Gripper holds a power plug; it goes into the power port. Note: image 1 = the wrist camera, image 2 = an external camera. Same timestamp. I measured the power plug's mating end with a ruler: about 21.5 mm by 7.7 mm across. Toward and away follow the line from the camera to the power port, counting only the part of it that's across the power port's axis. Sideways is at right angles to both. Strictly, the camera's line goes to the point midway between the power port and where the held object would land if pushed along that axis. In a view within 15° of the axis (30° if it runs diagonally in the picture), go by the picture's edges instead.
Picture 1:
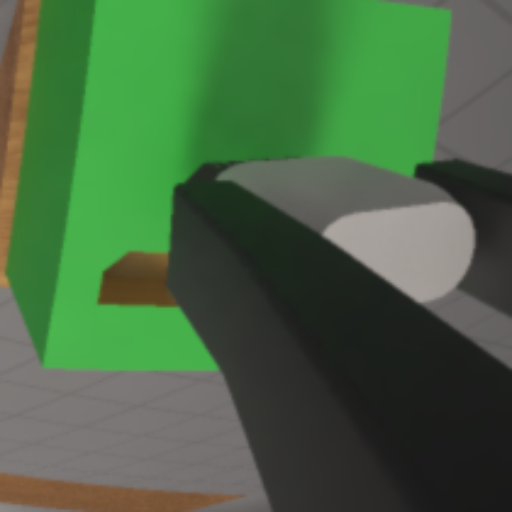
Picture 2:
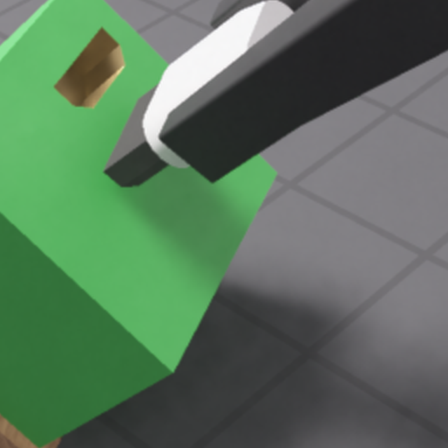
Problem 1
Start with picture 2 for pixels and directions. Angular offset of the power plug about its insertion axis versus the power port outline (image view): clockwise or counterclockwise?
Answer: counterclockwise
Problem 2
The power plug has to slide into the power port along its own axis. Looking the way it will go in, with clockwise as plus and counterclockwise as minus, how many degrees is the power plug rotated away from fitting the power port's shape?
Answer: -6°
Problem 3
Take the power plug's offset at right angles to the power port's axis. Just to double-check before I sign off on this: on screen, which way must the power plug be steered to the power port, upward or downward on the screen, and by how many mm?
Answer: Upward, 16.2 mm
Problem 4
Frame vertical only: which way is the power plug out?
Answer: Toward the bottom
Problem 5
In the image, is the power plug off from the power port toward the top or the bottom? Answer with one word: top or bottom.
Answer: bottom
